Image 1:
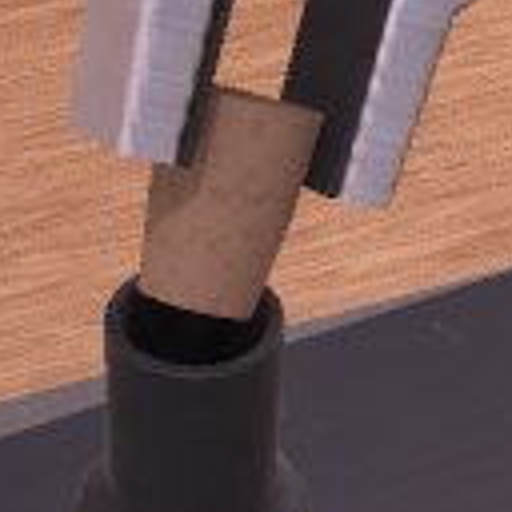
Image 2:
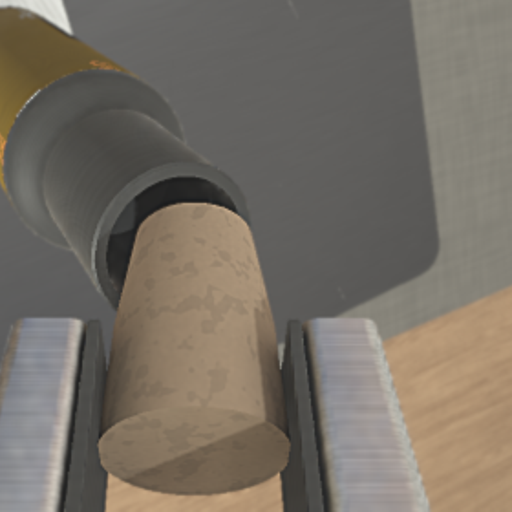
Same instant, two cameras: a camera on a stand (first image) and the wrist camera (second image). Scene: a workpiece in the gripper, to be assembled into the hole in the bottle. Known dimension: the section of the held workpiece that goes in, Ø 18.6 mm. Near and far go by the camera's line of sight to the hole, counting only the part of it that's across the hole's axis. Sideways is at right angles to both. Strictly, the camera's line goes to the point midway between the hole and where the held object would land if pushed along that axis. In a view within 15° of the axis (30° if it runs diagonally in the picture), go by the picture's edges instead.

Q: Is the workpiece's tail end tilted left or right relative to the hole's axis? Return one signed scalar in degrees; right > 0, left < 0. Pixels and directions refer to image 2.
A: -34

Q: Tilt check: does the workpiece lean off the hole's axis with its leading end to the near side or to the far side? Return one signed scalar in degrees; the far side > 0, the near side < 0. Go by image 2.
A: -8

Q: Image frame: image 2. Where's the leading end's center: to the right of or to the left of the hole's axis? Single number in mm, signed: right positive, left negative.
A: +2.1

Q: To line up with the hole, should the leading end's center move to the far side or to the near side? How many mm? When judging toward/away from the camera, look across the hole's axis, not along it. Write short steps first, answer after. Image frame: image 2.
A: Image 2: leading end at [194, 240], hole at [176, 245]
Image 1: leading end at [194, 302], hole at [194, 316]
Let g be the gap along the axis, d the offset away from image 2's camera, and s the offset to the right in image 2
s ≈ 2.1 mm
In image 2 it looks 1.2 mm out along the axis: 0.55 g + 0.83 d - 0.01 s = 1.2
In image 1 it looks -0.1 mm across the axis (right is positive): -0.81 d - 0.59 s = -0.1
Solving: g = 4.3 mm, d = -1.4 mm
Answer: Far side, 1.4 mm
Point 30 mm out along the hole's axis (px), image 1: [197, 127]
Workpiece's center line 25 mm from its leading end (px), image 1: [244, 109]
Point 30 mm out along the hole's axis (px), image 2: [291, 370]
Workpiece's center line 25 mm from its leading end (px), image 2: [194, 437]
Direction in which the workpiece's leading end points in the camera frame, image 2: [0.00, -0.63, 0.78]
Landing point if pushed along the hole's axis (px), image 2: [181, 227]
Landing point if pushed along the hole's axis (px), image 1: [194, 329]

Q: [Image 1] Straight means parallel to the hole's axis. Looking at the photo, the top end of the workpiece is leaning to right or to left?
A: right
